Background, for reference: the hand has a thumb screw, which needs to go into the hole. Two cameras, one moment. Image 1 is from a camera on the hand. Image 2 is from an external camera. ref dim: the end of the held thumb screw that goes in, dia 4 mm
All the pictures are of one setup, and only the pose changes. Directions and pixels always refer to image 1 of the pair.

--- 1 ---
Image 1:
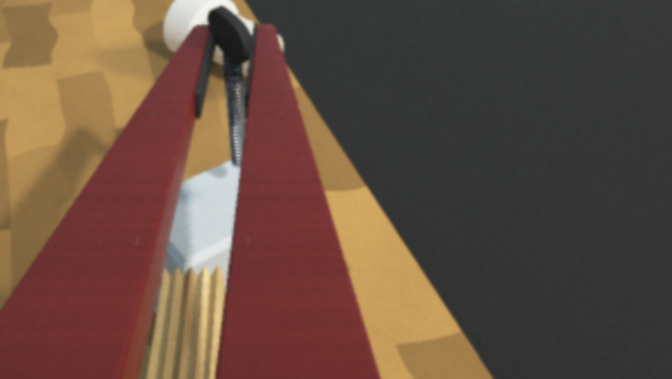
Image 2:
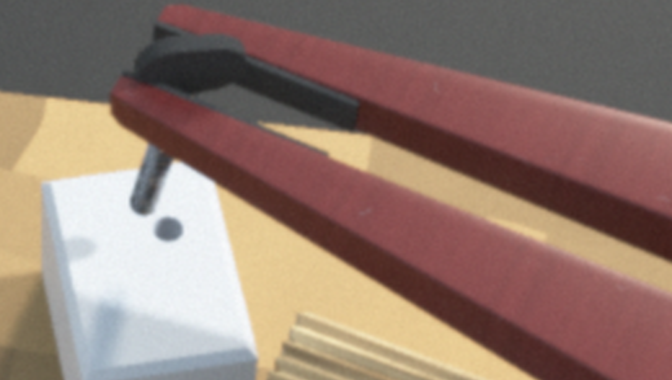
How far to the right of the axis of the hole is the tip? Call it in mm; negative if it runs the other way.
-2.7
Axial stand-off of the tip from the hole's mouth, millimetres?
7.5 mm

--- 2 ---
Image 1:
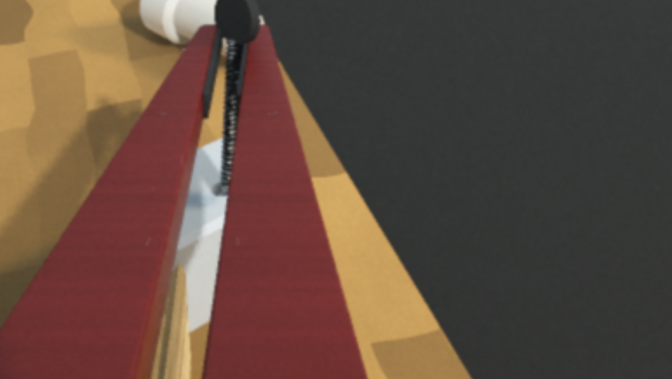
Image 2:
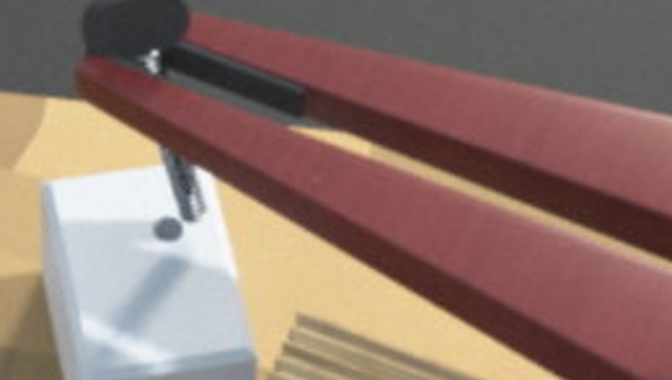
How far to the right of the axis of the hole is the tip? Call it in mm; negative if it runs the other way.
1.6
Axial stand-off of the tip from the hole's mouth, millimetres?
3.0 mm
